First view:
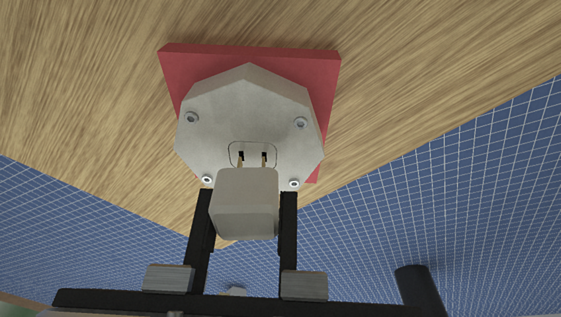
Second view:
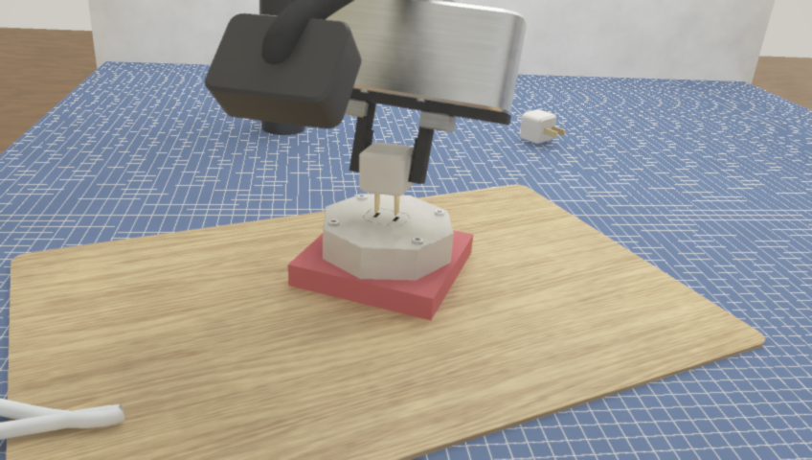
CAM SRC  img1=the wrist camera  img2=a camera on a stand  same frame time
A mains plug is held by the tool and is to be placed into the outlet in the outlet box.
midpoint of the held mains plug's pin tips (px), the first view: [252, 160]
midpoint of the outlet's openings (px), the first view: [252, 156]
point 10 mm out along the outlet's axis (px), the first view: [250, 169]
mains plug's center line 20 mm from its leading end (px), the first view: [249, 189]
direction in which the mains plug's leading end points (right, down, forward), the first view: [-0.02, -0.70, 0.72]
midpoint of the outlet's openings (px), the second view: [386, 216]
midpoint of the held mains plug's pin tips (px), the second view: [386, 212]
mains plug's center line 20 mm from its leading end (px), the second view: [387, 182]
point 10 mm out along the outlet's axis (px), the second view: [387, 202]
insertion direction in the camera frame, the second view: [-0.06, 0.90, 0.43]
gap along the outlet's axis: 2.6 mm
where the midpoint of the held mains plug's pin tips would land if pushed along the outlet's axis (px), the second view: [386, 216]
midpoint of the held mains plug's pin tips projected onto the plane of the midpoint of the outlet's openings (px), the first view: [252, 157]
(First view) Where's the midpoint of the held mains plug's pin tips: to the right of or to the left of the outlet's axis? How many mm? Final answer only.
0.1 mm right
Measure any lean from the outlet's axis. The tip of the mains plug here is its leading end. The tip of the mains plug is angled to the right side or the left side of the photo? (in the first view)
It is angled to the left side.
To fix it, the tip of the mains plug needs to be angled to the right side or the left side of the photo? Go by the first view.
It needs to be angled to the right side.
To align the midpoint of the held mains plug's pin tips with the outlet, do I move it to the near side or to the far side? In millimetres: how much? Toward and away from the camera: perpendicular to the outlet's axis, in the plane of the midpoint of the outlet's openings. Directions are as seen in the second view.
0.4 mm to the near side
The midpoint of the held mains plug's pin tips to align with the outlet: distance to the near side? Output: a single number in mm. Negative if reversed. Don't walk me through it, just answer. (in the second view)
0.4
